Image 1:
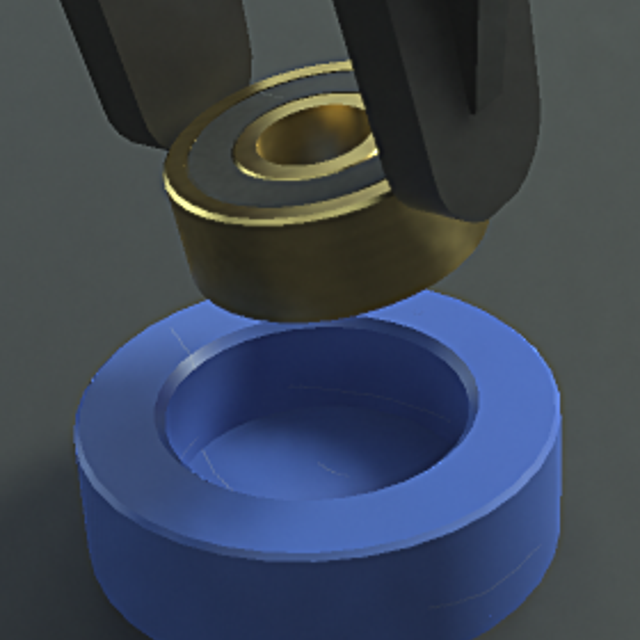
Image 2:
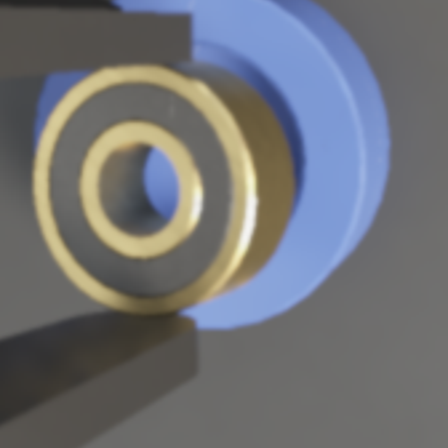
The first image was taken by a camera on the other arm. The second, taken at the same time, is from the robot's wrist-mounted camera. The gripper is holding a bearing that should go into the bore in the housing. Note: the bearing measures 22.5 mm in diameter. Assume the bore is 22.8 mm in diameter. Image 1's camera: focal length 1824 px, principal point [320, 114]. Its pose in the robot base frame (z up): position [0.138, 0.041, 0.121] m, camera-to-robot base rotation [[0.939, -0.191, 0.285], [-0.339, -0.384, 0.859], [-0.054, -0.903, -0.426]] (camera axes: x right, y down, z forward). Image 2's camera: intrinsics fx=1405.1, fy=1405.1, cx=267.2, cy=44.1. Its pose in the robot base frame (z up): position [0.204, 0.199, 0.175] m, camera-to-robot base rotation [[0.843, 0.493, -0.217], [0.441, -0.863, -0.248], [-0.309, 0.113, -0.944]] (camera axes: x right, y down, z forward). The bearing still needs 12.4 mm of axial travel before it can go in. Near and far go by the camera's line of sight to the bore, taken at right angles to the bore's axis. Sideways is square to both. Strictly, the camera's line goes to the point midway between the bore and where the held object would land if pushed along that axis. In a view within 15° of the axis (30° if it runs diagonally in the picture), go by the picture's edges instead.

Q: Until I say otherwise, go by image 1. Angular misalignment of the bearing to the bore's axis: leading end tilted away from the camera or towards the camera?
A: away

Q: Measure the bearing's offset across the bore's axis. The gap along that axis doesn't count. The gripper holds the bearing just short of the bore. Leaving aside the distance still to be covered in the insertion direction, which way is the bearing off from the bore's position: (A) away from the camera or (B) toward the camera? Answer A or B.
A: A

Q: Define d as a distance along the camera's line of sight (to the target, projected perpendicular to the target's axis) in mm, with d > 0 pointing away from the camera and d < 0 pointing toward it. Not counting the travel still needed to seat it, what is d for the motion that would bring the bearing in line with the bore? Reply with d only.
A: -3

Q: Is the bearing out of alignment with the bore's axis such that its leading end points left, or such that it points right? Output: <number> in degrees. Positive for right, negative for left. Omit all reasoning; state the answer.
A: 9.1
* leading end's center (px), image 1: [338, 231]
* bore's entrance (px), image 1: [316, 400]
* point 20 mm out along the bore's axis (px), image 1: [300, 161]
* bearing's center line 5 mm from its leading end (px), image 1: [324, 173]
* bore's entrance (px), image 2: [192, 156]
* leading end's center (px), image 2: [184, 179]
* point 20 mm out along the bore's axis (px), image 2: [111, 199]
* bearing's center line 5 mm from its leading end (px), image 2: [157, 185]
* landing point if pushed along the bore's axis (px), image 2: [229, 154]
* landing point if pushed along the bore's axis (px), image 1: [346, 374]

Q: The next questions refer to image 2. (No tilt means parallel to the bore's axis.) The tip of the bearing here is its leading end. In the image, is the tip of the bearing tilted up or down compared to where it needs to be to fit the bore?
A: down

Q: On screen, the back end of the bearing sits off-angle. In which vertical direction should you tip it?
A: Down
